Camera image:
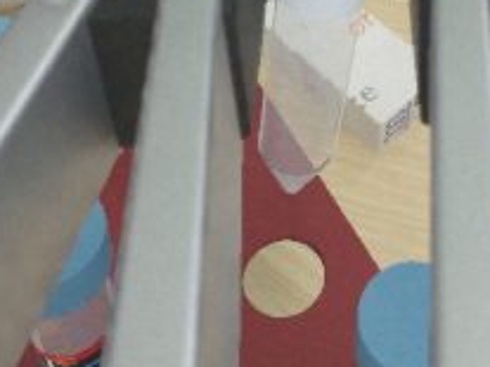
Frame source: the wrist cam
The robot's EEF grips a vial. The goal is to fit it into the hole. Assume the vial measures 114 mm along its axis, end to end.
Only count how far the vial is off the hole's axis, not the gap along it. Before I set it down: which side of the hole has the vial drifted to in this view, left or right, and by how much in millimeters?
Right, 1.5 millimeters

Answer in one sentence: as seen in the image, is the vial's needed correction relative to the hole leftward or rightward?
Its needed correction is leftward.

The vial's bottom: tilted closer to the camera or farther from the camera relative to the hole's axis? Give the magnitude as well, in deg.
closer, 3.6°

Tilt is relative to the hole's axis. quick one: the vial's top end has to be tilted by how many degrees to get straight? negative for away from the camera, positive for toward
+3.6°

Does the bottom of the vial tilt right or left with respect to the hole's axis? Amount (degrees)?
left, 4.7°

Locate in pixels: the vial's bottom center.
(291, 184)

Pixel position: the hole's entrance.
(284, 274)

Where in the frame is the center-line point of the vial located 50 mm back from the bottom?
(317, 15)

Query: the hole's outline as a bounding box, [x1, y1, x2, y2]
[242, 236, 324, 316]

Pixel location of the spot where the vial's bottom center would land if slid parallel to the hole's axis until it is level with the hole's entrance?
(290, 279)
